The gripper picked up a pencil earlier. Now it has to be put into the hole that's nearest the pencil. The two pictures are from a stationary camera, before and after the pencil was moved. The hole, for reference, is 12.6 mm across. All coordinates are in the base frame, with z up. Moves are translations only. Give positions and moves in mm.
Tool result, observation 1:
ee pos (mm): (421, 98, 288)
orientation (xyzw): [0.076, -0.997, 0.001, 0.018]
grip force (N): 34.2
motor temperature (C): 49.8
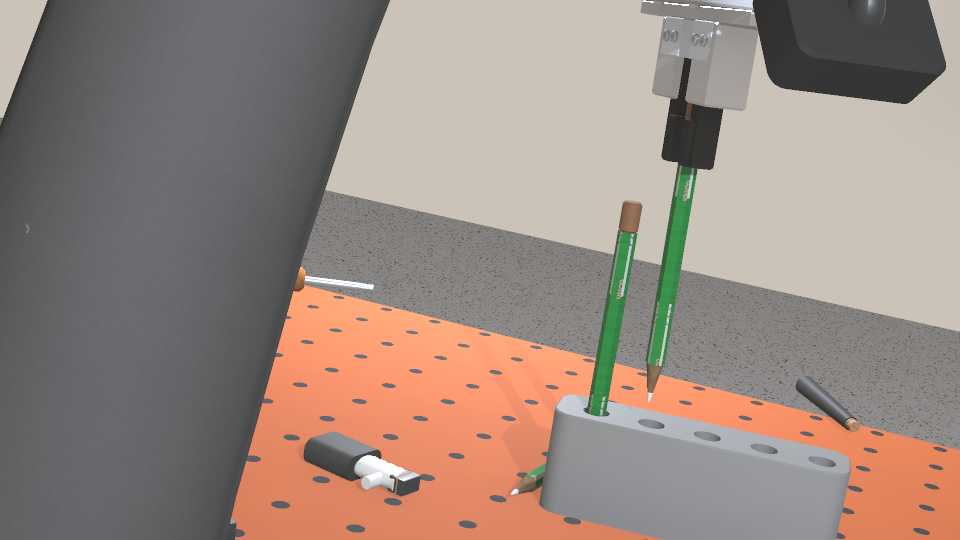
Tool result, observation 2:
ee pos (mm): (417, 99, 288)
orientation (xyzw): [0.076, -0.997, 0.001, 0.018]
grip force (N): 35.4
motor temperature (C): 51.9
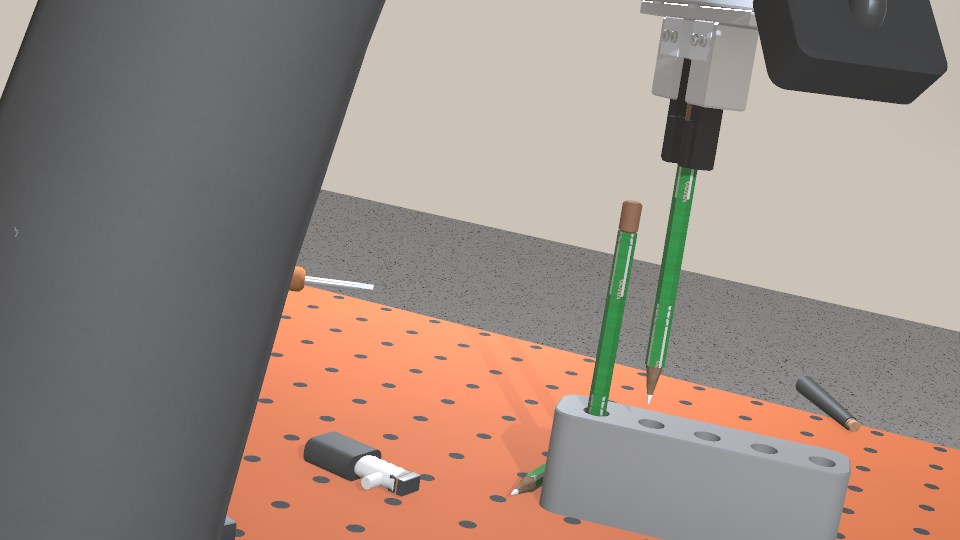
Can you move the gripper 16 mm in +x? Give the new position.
(433, 99, 288)
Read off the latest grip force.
35.4 N
